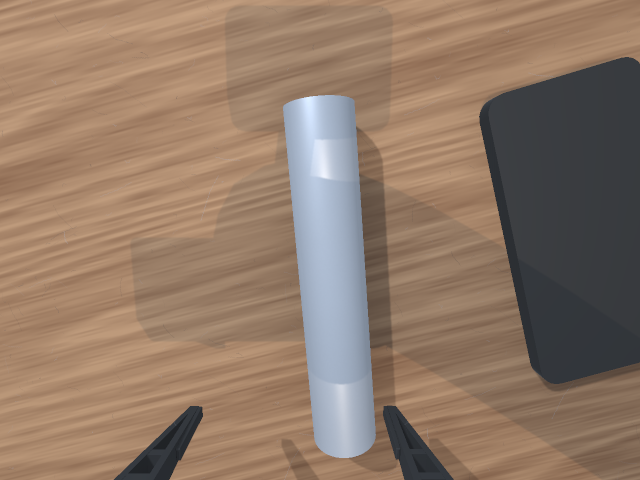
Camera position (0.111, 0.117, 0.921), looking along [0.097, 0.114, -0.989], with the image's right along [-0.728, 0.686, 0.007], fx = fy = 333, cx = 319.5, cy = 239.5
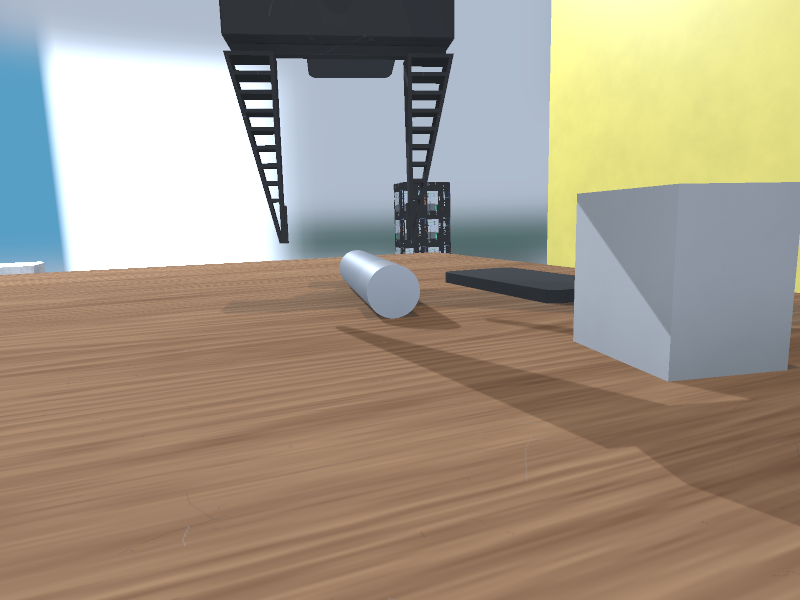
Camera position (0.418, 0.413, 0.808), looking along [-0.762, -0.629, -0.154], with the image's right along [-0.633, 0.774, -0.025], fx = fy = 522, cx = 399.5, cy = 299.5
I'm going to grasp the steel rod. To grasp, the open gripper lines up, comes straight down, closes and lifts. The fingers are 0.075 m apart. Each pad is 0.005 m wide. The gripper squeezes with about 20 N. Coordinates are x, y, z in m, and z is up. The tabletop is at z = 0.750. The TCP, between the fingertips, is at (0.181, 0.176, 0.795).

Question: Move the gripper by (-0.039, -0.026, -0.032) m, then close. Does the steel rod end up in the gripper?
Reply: Yes

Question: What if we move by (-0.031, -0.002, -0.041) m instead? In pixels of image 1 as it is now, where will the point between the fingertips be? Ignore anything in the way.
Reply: (337, 320)

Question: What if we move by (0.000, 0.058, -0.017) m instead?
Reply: (379, 468)

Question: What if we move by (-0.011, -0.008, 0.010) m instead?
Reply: (296, 397)

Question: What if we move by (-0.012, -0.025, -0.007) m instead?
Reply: (274, 343)

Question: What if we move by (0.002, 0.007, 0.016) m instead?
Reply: (299, 453)
